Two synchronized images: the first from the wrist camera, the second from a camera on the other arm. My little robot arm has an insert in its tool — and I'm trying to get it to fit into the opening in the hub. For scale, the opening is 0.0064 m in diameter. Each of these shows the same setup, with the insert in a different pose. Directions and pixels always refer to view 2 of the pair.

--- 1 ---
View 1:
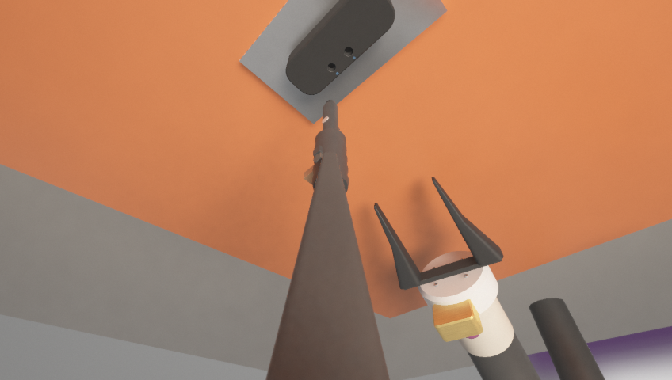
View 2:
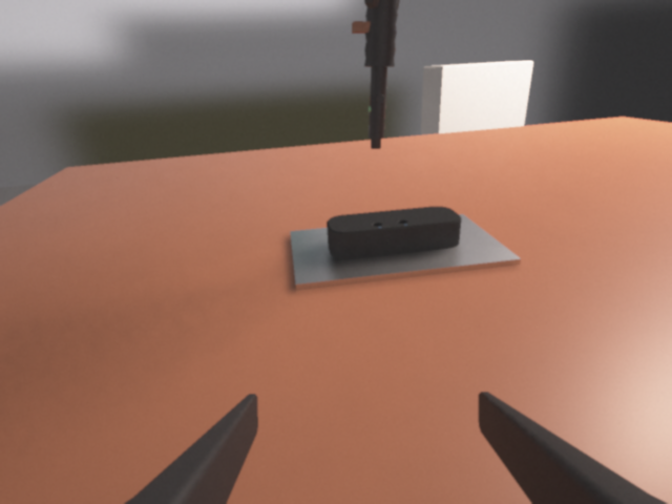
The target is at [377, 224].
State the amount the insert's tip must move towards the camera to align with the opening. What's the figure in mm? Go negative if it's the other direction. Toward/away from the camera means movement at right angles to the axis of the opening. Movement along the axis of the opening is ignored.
-1.5
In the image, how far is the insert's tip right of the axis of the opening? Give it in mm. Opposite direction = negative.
-0.9
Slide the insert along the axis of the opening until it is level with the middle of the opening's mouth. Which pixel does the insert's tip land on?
[376, 225]
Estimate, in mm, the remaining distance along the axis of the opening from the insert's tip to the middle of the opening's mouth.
49.0 mm

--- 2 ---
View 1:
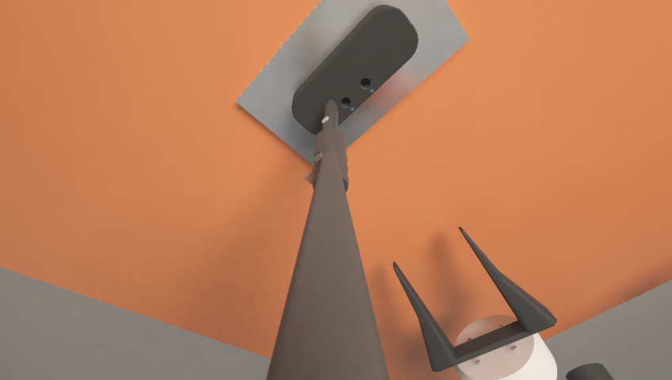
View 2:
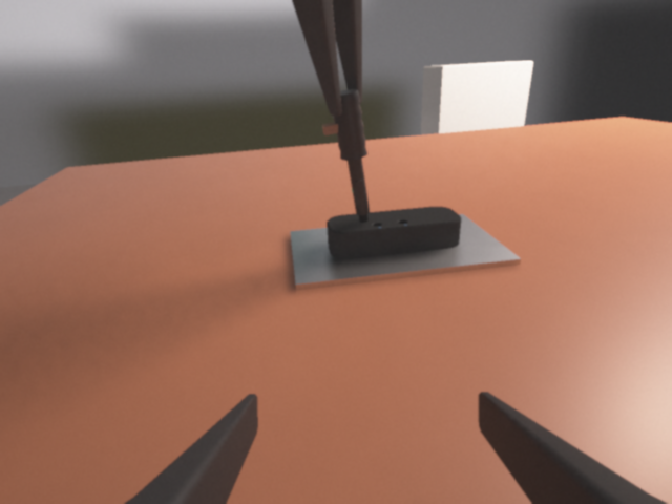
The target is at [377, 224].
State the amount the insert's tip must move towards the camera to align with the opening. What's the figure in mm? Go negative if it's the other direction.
+5.0
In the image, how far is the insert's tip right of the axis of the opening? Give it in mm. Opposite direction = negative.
-8.7
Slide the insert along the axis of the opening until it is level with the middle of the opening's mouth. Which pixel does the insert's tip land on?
[364, 221]
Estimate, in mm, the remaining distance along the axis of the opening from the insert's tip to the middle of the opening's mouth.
1.0 mm

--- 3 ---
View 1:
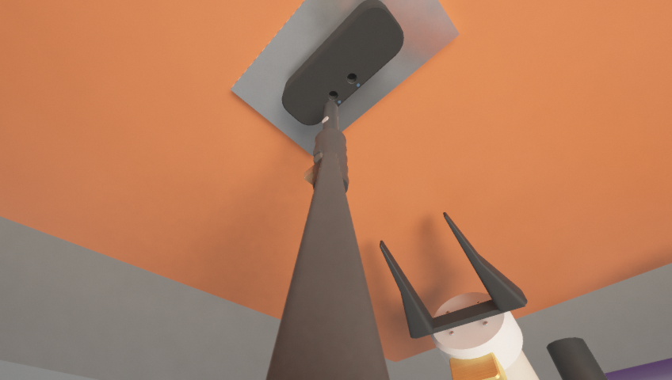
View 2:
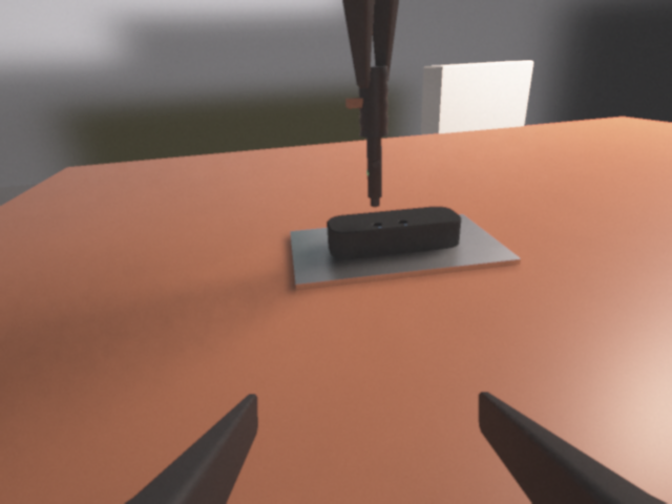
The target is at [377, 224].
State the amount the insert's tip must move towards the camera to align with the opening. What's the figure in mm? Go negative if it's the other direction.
+1.0
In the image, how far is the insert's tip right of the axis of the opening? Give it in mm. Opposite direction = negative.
-1.5
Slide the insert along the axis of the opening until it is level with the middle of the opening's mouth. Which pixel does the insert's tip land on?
[375, 223]
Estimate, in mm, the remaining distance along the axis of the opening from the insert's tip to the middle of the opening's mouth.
12.5 mm

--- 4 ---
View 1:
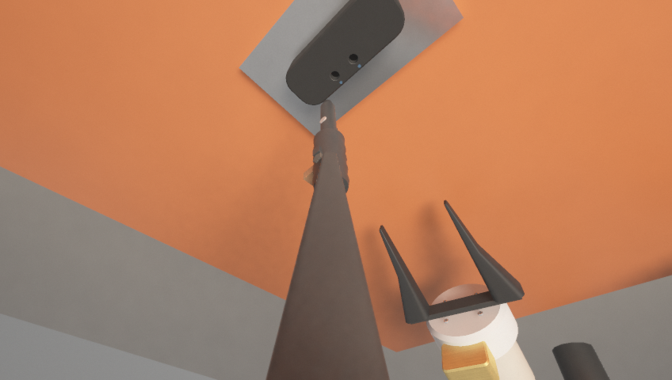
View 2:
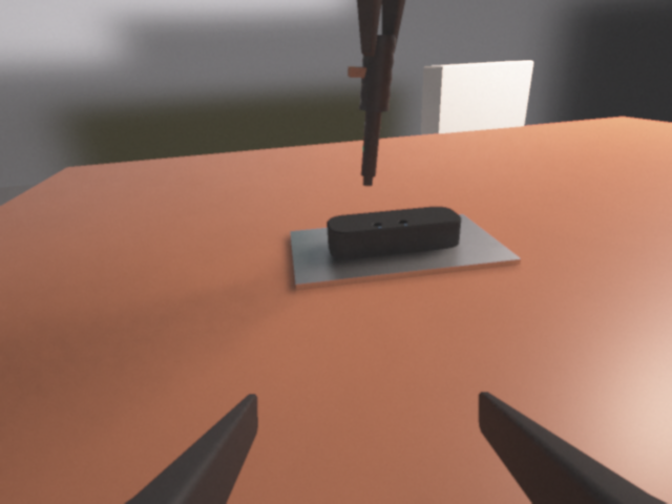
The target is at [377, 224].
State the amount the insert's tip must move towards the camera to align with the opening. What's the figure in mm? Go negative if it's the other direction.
-4.7
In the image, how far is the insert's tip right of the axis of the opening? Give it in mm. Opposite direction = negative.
-6.1
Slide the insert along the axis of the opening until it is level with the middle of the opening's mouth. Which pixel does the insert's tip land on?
[368, 227]
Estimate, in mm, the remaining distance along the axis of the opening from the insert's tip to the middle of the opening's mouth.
27.8 mm
